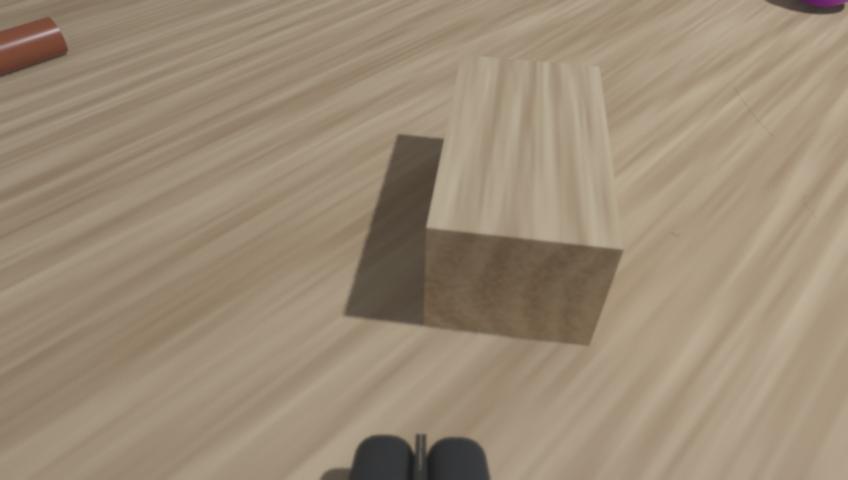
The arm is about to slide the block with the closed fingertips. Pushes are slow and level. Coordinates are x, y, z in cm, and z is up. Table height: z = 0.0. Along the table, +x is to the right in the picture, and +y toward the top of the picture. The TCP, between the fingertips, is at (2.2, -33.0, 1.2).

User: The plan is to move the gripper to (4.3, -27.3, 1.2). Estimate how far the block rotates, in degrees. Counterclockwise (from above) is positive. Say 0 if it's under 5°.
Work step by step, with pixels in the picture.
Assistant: The push goes from (420, 458) to (494, 265).
In the picture, it goes mostly up.
The center of mass is at (518, 185). Projected to the push's height, it's at (515, 202).
The push's line passes through the center of mass.
Pushing up, through the center of mass, slides it with almost no turn.
Answer: 0
